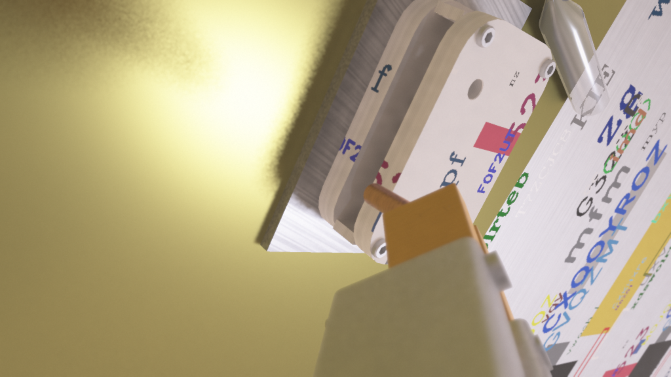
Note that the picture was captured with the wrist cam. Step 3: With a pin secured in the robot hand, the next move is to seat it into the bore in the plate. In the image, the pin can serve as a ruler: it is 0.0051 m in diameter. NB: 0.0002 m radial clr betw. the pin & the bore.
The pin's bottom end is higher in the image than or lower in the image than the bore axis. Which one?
lower
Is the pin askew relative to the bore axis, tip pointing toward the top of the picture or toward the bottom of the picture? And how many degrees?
6° down
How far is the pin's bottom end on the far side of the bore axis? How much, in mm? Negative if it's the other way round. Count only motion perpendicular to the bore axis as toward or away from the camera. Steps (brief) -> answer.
Tip at (373, 194), bore at (475, 89)
Gap along the axis ≈ 8.3 mm
Pushed straight in, it lands at (349, 176)
Its miss has a component of 62.1 px to the near side
Scale that way ≈ 2.36 px/mm
Offset = 62.1 / 2.36 = 26.3 mm
So: -26.3
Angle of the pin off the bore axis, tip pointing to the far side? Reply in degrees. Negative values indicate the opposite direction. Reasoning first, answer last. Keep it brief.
If it were straight, the pin would be seen about 55° from end-on
It's seen about 34° from end-on
Its rear end leans 55 - 34 = 21° to the near side, so its tip points to the far side
So: +21
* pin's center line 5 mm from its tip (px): (384, 200)
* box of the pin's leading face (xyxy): [363, 183, 383, 204]
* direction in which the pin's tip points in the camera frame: [-0.43, -0.28, 0.86]
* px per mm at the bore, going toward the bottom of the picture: 4.0
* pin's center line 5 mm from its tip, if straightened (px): (388, 204)
